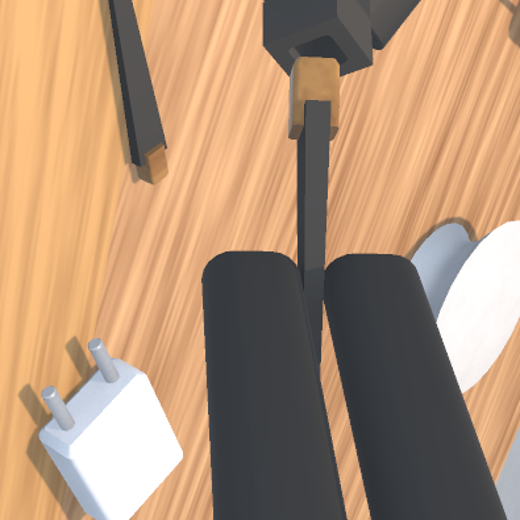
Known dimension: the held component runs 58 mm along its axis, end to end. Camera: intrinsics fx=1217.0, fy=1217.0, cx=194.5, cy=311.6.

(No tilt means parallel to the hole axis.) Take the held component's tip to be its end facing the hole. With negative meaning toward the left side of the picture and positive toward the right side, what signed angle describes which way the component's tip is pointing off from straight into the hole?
+3°

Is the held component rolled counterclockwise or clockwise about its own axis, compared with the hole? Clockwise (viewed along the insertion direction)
Clockwise

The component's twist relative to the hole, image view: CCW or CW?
CW

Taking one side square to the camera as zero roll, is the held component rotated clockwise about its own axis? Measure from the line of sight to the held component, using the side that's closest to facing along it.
Yes

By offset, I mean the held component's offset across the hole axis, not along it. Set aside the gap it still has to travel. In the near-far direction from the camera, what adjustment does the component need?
Move it farther from the camera.

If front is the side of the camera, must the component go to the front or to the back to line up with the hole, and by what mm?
To the back, 1.5 mm.

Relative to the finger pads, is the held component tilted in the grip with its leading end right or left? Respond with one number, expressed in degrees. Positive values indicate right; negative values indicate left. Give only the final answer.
1

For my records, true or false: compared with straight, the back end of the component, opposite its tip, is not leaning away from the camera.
False

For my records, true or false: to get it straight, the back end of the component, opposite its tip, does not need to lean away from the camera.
True
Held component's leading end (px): [314, 64]
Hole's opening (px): [318, 55]
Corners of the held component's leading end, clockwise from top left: [297, 56], [336, 58], [330, 72], [293, 70]
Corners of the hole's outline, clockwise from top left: [286, 49], [329, 33], [349, 60], [308, 76]
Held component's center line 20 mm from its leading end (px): [312, 198]
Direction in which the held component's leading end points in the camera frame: [0.03, -0.98, 0.17]
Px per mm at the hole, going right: 6.9
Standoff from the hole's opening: 0.0030 m
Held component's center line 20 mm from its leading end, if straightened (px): [317, 179]
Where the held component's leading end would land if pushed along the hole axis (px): [314, 48]
